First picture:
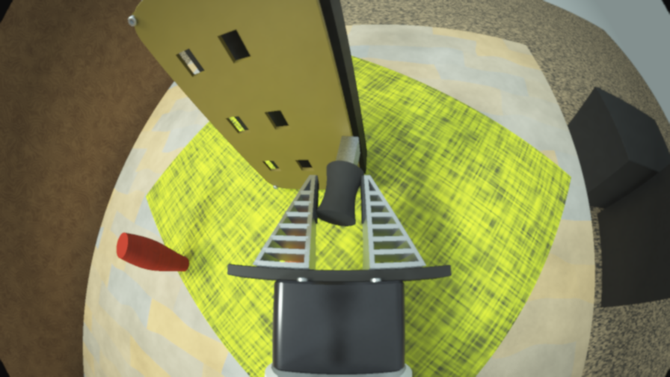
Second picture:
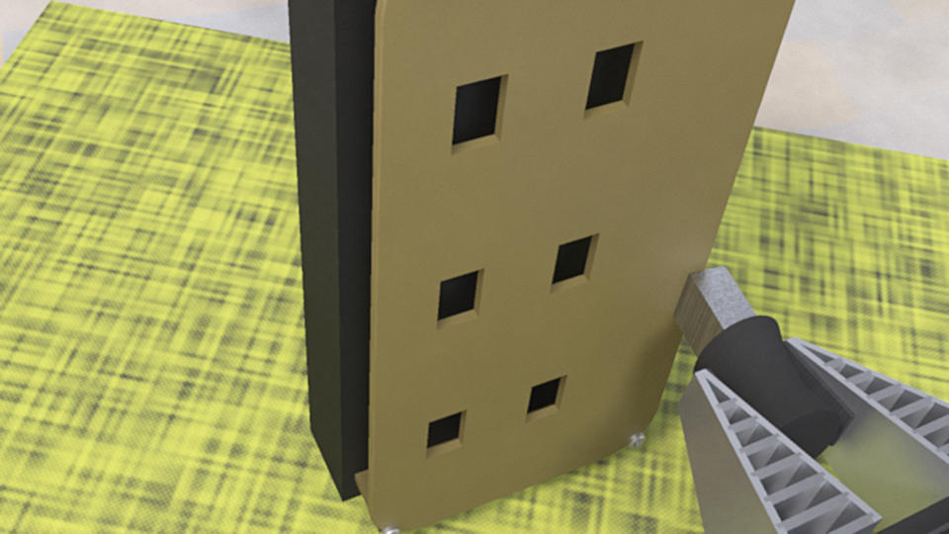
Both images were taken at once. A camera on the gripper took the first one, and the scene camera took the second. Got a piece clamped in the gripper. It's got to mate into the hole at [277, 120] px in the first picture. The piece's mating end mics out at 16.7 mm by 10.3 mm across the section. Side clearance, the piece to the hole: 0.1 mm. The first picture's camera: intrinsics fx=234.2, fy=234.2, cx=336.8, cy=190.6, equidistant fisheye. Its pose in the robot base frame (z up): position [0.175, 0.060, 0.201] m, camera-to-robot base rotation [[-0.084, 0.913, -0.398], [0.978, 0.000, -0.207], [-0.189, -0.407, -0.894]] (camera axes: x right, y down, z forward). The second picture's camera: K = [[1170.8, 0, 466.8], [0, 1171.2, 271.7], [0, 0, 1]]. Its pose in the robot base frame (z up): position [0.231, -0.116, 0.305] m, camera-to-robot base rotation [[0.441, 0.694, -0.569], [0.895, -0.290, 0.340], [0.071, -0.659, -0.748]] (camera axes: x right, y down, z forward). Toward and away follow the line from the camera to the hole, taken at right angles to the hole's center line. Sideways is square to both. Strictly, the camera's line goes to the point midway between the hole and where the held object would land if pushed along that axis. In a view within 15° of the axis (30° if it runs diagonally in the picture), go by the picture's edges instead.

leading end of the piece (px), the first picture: [351, 143]
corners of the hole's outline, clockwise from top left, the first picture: [264, 112], [280, 110], [290, 128], [275, 129]
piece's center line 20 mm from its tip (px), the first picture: [345, 171]
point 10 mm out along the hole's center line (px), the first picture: [273, 133]
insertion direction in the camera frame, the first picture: [0.10, -0.91, 0.39]
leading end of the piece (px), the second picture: [697, 290]
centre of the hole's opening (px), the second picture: [574, 264]
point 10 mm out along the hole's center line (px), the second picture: [595, 295]
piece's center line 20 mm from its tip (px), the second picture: [734, 349]
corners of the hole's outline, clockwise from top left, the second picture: [558, 245], [600, 232], [588, 281], [549, 294]
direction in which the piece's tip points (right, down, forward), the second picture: [-0.33, -0.72, 0.61]
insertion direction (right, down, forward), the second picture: [-0.42, -0.70, 0.58]
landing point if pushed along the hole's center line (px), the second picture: [696, 288]
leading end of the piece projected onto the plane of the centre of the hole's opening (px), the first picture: [351, 143]
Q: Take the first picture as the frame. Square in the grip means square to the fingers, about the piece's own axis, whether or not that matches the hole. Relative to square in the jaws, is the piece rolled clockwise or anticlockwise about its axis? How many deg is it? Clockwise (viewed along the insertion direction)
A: 8 degrees anticlockwise
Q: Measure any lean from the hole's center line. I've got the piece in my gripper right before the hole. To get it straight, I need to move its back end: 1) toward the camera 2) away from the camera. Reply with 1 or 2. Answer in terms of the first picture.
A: 1
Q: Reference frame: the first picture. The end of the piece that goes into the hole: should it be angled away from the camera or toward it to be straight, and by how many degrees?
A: Away from the camera, 2°
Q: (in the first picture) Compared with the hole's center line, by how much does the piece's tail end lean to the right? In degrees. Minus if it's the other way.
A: -5
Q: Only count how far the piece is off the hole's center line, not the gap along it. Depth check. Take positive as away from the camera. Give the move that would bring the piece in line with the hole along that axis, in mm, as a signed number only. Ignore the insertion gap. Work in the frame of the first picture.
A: -9
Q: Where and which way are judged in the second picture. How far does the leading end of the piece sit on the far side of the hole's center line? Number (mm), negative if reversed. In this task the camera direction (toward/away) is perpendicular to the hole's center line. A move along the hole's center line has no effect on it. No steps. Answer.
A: 43
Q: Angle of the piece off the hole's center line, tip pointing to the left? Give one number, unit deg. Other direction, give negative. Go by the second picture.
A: -5
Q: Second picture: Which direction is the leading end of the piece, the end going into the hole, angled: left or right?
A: right
